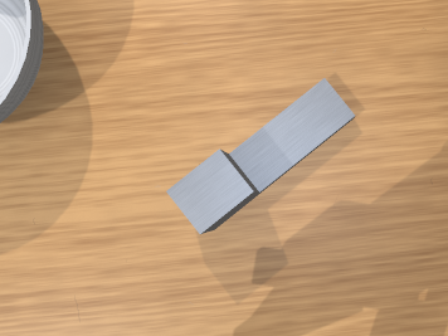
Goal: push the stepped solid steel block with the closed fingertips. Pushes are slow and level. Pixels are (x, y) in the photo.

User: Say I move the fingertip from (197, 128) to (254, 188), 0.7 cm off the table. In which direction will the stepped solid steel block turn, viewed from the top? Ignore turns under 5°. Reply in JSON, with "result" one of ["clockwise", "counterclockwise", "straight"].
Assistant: {"result": "counterclockwise"}
